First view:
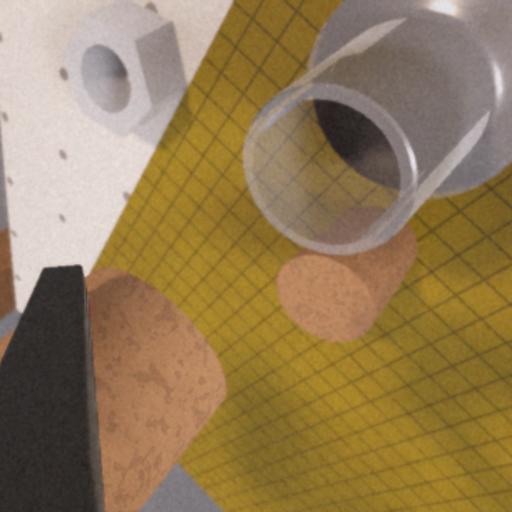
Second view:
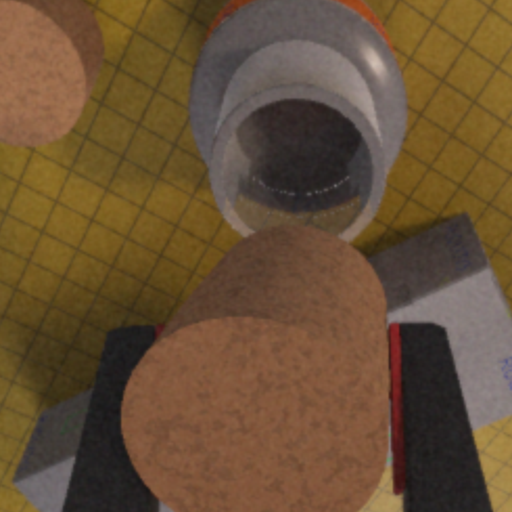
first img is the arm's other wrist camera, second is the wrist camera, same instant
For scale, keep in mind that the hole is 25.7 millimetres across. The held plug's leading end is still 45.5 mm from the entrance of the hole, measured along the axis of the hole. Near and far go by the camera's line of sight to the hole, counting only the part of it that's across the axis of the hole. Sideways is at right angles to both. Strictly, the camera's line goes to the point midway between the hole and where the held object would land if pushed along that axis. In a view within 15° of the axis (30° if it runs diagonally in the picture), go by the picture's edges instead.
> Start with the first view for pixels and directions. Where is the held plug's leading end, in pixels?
(152, 339)
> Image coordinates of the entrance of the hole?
(320, 176)
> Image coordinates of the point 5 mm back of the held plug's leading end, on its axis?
(126, 365)
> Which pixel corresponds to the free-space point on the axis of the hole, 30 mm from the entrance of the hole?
(214, 272)
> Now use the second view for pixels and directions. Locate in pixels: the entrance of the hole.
(298, 175)
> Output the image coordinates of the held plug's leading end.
(297, 311)
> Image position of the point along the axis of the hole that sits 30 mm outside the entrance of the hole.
(297, 250)
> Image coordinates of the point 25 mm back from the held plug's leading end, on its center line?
(262, 414)
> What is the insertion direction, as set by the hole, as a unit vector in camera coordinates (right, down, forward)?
[-0.07, -0.57, 0.82]
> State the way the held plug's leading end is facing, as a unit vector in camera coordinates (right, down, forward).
[0.07, -0.53, 0.85]
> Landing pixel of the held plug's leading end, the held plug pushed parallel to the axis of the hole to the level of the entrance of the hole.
(298, 183)
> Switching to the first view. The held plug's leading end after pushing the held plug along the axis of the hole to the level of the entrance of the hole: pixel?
(328, 178)
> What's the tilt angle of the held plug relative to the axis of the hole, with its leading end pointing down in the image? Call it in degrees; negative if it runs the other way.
-2.0
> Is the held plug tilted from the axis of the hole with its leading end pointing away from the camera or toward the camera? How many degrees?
toward, 8.3°
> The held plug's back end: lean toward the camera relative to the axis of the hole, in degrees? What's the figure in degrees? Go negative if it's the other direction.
-8.3
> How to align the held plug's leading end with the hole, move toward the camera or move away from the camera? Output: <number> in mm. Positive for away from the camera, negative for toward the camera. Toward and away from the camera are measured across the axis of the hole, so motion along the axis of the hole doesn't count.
0.8
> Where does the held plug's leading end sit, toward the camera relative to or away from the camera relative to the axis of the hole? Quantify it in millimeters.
toward, 0.8 mm
